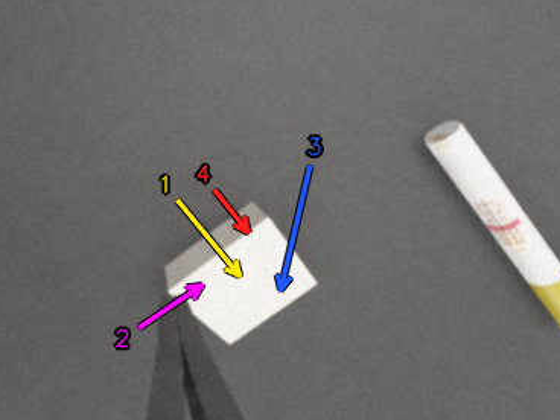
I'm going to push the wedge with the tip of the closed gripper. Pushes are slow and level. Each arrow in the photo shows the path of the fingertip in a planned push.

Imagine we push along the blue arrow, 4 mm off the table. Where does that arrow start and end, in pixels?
From (309, 167) to (280, 289)

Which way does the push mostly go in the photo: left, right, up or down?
down

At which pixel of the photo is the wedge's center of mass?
(235, 271)

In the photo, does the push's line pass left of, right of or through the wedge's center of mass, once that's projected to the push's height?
Right of it

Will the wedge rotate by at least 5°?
Yes.
